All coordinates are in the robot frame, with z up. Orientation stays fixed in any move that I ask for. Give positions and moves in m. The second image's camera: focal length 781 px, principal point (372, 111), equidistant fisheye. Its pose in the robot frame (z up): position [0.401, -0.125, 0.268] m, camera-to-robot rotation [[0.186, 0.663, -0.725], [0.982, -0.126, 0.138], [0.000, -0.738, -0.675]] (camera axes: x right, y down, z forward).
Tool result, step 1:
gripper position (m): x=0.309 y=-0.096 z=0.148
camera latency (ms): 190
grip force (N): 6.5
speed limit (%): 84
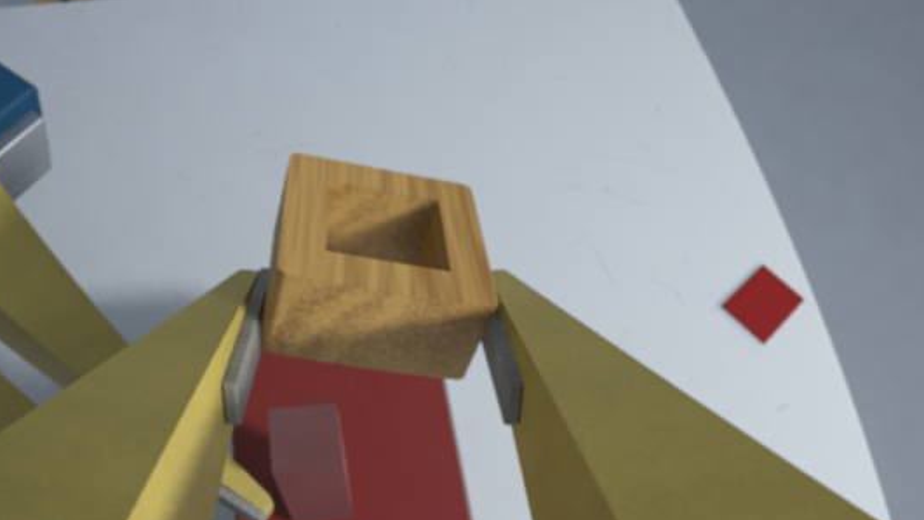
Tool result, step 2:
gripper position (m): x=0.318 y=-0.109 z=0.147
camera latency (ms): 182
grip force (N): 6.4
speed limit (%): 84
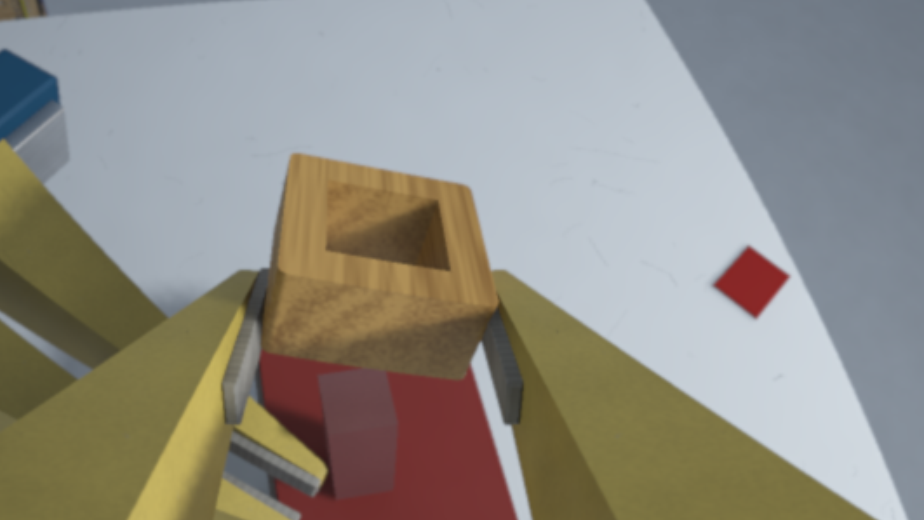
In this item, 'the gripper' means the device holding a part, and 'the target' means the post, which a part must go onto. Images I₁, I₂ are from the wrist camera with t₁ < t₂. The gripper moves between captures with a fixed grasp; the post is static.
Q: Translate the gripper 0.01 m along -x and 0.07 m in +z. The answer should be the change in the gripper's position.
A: x=-0.010 y=0.000 z=0.070

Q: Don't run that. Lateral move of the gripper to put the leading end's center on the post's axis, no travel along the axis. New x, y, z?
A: x=0.319 y=-0.111 z=0.147

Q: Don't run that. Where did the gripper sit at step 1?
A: x=0.309 y=-0.096 z=0.148
